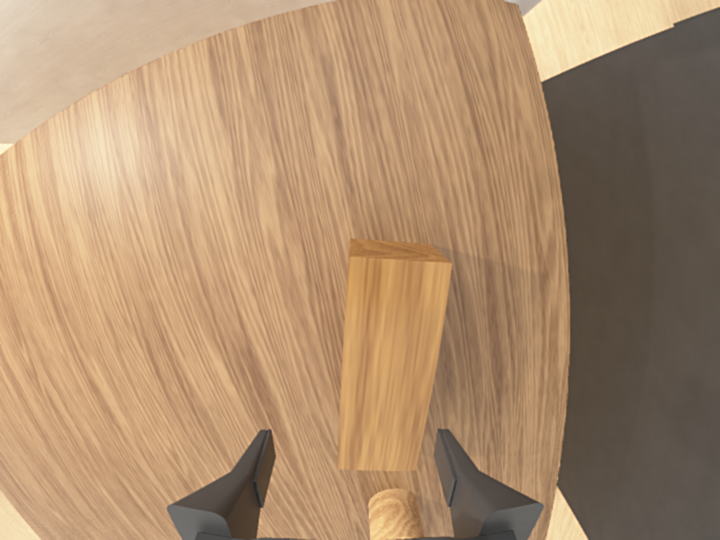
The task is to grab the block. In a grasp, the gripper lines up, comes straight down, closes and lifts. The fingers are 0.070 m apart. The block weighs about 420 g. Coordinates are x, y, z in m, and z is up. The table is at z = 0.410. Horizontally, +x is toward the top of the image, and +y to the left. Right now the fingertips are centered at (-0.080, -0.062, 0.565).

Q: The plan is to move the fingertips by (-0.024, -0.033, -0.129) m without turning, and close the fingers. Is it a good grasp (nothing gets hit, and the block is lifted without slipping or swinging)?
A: No

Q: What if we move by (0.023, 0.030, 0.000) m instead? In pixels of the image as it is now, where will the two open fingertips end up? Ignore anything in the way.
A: (200, 396) and (368, 403)

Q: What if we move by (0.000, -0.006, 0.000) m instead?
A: (286, 443) and (448, 441)
